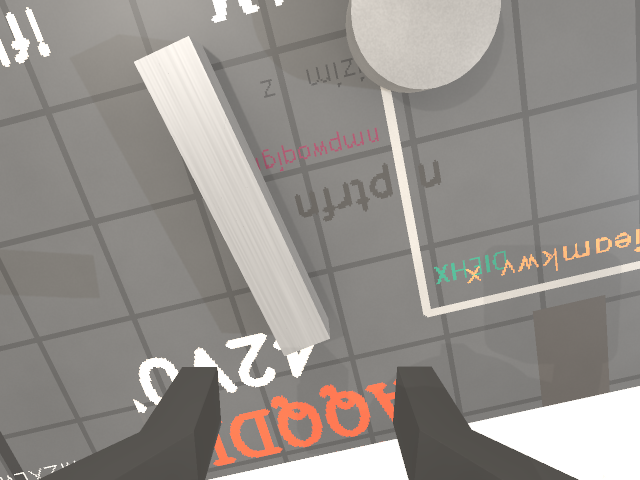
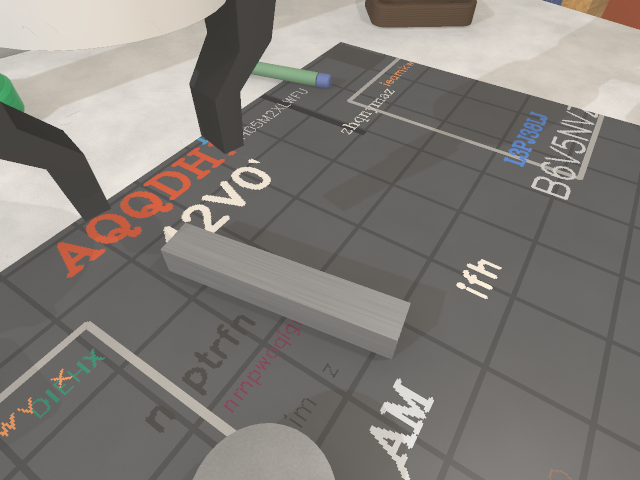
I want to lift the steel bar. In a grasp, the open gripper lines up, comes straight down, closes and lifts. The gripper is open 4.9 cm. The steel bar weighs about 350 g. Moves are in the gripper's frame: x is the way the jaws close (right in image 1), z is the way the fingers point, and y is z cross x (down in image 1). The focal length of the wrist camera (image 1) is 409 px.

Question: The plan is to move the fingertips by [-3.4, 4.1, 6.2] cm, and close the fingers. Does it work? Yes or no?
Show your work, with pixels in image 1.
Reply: Open fingertips: [177, 385] and [286, 385]
Their height above the table: 1.0 cm
Way in: clear.
Between the pads: nothing. They close 1.0 cm to the side of it.
Answer: No

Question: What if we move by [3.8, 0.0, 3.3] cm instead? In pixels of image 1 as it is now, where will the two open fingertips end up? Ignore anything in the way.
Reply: [346, 336] and [482, 336]
